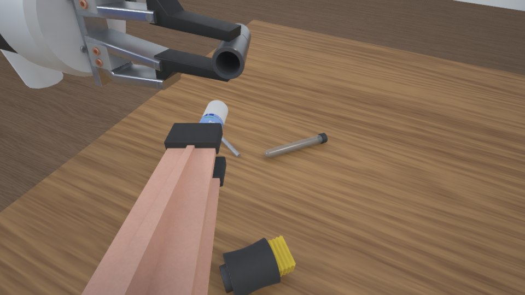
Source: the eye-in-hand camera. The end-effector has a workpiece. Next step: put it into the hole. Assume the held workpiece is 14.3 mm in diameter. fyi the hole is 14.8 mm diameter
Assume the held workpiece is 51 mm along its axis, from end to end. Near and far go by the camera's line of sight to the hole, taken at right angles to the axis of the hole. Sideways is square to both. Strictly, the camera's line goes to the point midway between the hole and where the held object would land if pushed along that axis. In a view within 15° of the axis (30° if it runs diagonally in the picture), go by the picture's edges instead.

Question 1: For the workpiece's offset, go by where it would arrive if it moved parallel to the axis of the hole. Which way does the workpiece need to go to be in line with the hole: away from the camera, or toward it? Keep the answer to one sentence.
It needs to go toward the camera.

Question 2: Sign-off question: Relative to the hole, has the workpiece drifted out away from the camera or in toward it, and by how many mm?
Out away from the camera, 32.1 mm
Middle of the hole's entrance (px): (227, 63)
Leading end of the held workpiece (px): (217, 109)
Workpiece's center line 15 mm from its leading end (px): (213, 120)
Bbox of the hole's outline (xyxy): [215, 51, 240, 75]
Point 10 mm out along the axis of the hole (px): (225, 69)
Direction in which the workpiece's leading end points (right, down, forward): [0.06, -0.60, 0.80]
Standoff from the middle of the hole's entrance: 1.2 mm
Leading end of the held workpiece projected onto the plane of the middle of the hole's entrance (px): (218, 108)
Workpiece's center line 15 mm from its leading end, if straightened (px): (213, 121)
